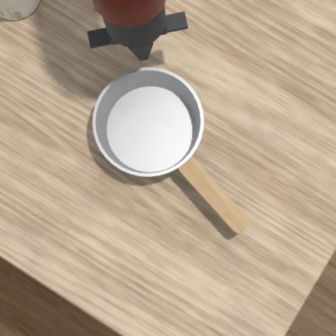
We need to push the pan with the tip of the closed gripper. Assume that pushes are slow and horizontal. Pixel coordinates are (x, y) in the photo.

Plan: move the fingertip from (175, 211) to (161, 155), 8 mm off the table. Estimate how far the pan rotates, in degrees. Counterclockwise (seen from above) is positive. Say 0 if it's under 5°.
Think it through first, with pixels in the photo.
In the photo, it goes mostly up.
The center of mass is at (153, 131).
The push's line passes through the center of mass.
Pushing up, through the center of mass, slides it with almost no turn.
Answer: 0
